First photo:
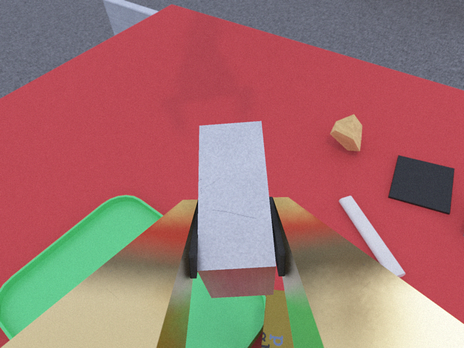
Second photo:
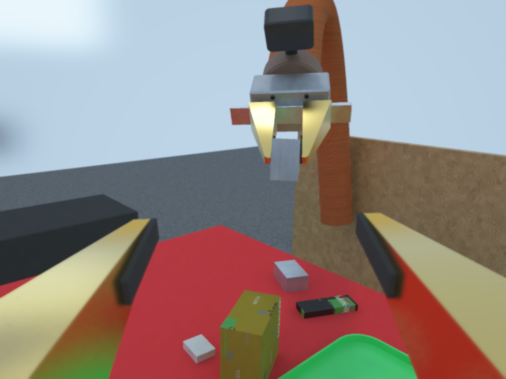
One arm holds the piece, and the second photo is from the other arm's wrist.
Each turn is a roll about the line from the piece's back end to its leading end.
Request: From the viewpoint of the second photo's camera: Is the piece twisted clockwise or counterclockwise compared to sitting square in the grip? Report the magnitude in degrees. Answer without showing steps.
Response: Clockwise, 3°
